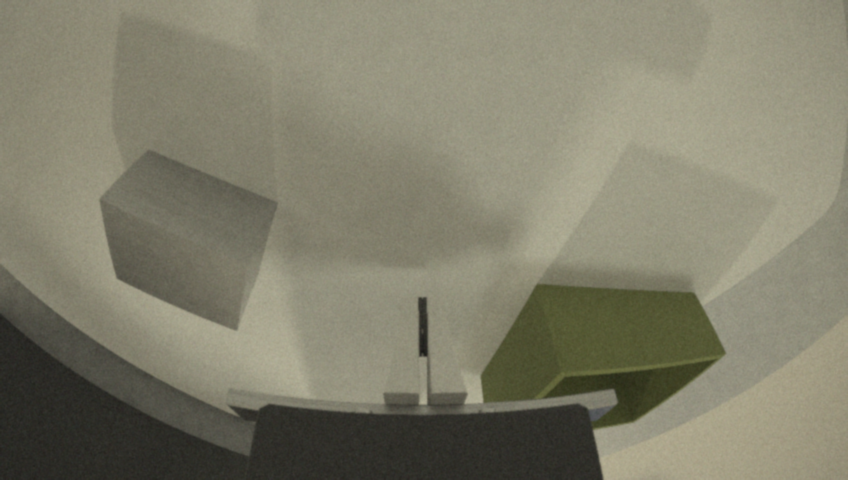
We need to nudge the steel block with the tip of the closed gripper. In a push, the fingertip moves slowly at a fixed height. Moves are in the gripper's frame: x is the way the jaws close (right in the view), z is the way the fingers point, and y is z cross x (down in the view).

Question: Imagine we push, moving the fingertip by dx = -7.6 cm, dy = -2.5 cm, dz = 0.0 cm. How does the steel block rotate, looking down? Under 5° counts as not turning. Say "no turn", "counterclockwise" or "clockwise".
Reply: no turn

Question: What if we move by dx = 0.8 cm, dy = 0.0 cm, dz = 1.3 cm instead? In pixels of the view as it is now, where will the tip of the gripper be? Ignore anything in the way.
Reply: (440, 275)

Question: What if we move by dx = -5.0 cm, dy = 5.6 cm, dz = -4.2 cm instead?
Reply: (311, 438)

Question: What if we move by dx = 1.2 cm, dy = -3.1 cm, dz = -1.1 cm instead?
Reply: (465, 264)

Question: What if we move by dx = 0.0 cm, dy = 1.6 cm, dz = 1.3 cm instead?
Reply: (421, 299)

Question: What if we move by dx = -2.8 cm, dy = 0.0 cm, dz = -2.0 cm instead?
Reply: (344, 343)
